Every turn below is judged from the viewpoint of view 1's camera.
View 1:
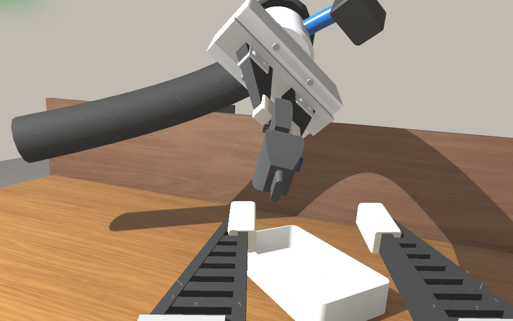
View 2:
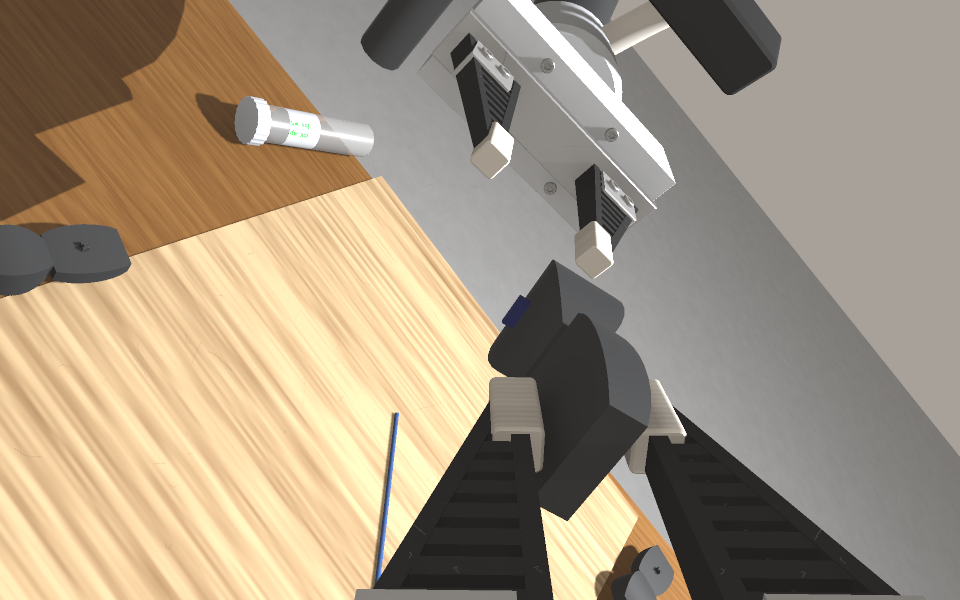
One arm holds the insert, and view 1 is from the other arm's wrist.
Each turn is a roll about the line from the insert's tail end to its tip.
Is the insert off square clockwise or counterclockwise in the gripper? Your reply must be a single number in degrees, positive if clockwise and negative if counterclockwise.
-32

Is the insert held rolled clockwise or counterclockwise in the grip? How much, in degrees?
32° counterclockwise
